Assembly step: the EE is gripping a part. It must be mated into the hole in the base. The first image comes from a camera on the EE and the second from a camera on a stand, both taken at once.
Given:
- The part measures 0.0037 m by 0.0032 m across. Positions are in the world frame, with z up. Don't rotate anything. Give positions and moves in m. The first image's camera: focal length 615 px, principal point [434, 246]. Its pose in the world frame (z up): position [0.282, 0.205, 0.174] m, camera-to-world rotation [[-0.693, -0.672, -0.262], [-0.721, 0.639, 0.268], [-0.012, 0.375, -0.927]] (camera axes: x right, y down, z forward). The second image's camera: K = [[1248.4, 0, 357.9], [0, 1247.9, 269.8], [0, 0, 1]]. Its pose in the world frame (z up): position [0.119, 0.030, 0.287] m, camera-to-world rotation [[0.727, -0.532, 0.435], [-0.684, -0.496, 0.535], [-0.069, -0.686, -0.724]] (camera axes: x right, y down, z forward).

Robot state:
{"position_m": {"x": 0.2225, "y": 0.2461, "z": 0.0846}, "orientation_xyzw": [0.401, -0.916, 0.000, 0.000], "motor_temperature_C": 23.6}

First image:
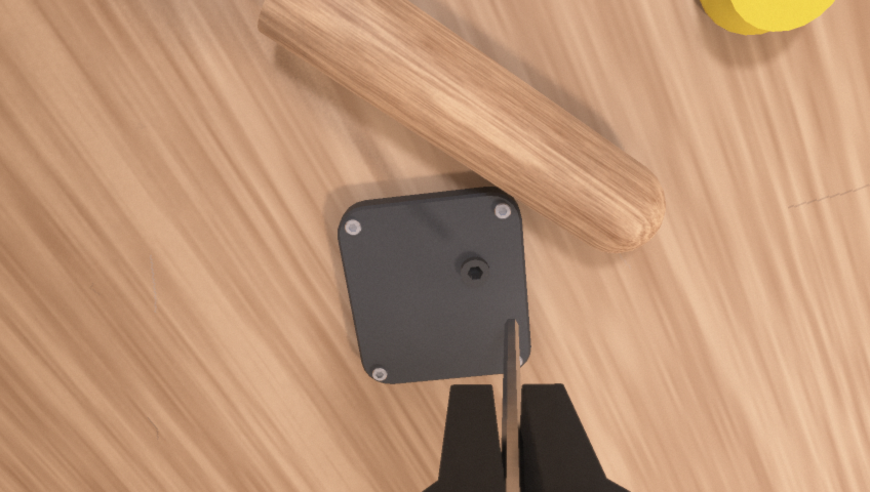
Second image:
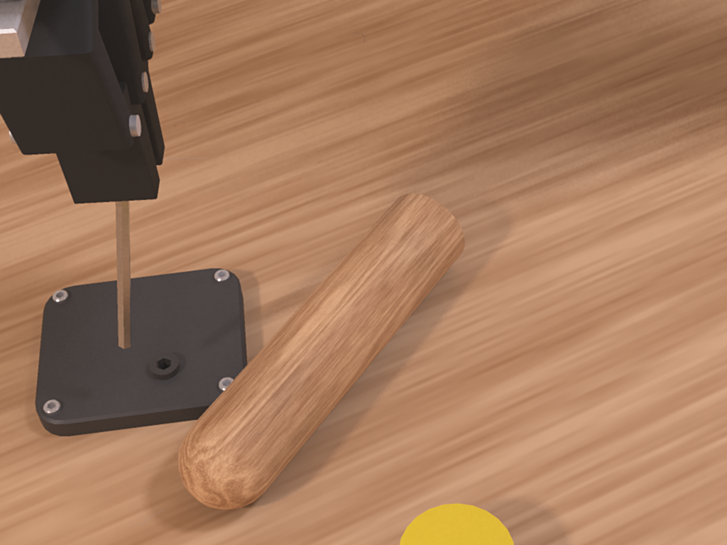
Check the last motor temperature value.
23.6 C
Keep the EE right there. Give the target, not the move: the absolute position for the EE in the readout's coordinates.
{"x": 0.2225, "y": 0.2461, "z": 0.0846}
